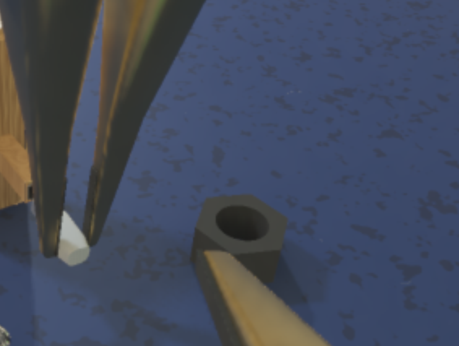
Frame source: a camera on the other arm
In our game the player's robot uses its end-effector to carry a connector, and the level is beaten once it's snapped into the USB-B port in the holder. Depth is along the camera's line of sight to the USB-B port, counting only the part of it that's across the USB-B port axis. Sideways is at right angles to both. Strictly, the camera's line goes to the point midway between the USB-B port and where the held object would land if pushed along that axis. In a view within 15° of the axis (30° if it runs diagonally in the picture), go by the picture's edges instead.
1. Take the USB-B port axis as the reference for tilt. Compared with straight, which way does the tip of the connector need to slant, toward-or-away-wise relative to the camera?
Away from the camera
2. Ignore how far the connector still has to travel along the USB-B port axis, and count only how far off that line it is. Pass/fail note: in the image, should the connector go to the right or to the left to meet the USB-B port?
To the right
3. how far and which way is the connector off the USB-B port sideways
3 mm left
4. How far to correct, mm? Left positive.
-3 mm
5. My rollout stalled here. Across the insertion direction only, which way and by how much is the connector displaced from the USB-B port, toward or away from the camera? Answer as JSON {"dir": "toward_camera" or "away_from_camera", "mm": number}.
{"dir": "away_from_camera", "mm": 4}
